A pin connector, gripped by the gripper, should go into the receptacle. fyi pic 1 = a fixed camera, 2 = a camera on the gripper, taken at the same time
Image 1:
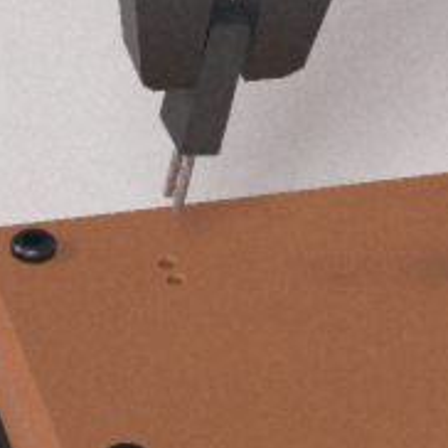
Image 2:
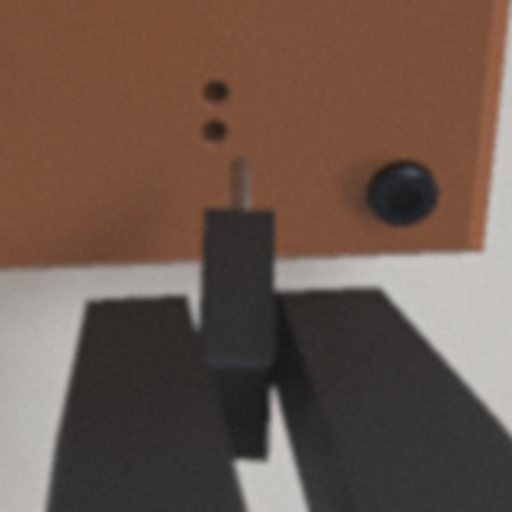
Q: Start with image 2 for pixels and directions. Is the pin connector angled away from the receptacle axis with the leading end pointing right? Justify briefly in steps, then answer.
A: Leading end at (239,184)
10 mm back along its center line: (236,295)
If it were straight, that would be at (266,293)
The difference has a component of 29.9 px left
At about 20.34 px/mm, that's 29.9 / 20.34 = 1.5 mm
Its tail end leans asin(1.5 / 10) = 9° that way, so its leading end points right
Answer: Yes
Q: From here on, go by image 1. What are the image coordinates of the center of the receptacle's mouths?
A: (171,271)
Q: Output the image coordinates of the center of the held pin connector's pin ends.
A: (172,203)
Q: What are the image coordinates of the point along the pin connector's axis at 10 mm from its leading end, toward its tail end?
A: (196,103)
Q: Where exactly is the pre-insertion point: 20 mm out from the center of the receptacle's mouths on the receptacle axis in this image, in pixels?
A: (188,76)
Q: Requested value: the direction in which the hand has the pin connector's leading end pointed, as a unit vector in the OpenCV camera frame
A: [-0.27, 0.87, 0.42]
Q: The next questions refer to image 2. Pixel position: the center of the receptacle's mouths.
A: (213,113)
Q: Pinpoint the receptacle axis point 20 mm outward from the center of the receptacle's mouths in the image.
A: (265,326)
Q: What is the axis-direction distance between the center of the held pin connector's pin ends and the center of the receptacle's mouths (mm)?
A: 7.2
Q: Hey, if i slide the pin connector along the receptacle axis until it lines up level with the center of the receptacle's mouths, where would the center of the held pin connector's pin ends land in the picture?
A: (221,114)
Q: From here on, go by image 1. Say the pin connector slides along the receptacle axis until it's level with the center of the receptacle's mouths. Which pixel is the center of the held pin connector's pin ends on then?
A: (166,271)
